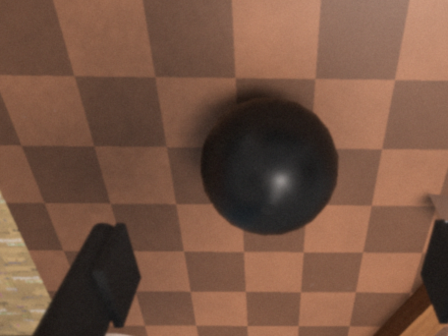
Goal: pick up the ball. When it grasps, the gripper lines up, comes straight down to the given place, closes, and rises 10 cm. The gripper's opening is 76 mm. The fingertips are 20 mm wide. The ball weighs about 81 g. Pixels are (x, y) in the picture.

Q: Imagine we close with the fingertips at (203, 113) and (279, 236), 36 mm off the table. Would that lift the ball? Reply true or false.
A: true
